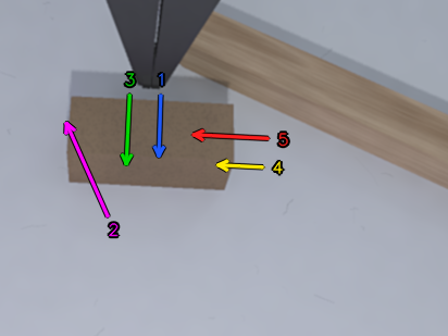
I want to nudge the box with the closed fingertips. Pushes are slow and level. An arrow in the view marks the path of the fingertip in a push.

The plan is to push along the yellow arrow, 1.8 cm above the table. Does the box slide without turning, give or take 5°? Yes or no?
Yes
